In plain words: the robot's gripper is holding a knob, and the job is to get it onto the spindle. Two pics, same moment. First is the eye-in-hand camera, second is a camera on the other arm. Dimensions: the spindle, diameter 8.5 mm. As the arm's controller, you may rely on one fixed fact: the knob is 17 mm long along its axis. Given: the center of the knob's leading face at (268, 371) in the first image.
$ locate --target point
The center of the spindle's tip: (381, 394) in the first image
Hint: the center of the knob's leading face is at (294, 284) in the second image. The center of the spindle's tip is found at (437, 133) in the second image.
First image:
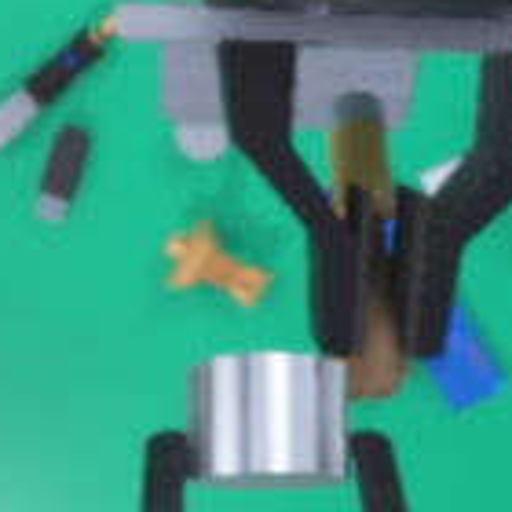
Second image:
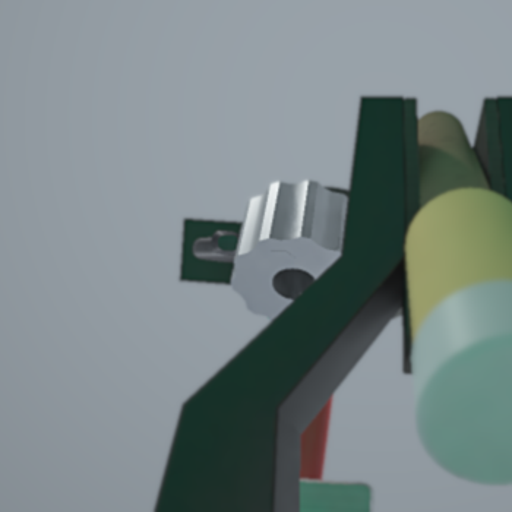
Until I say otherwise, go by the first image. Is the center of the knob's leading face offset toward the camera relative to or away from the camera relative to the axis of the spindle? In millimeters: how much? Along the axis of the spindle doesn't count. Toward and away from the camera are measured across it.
toward, 38.3 mm
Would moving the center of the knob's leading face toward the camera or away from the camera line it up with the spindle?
away
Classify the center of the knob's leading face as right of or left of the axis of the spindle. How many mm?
left, 18.8 mm
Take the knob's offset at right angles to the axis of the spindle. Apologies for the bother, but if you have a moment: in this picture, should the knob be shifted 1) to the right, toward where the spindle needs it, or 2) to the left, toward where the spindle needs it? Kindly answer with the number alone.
1
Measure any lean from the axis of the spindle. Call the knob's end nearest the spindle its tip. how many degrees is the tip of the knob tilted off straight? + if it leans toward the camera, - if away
+19°
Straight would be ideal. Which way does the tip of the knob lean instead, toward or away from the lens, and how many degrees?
Toward the lens, 19°
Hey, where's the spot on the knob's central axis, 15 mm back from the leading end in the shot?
(268, 468)
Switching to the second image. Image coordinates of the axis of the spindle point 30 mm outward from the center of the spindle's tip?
(426, 93)
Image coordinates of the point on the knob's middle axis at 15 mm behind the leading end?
(301, 233)
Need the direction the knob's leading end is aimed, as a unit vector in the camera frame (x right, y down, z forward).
[-0.01, 0.54, -0.84]
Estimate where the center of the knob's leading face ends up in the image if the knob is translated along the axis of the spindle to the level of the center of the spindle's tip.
(284, 326)
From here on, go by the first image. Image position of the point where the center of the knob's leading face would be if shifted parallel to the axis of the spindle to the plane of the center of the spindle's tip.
(265, 283)
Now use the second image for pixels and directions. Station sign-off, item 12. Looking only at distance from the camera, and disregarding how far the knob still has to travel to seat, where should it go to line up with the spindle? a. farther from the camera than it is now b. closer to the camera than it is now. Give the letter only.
b
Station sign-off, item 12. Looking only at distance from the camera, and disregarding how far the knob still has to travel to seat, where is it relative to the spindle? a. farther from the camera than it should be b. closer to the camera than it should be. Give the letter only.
a
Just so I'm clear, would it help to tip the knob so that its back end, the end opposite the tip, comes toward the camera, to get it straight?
No
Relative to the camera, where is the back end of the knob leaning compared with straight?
Toward the camera
